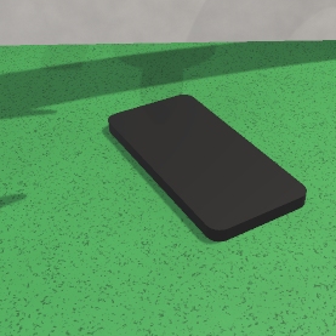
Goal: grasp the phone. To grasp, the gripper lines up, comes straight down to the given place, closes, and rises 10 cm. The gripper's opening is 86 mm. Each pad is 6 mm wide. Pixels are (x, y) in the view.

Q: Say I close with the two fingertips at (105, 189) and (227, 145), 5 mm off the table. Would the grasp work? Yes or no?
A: No
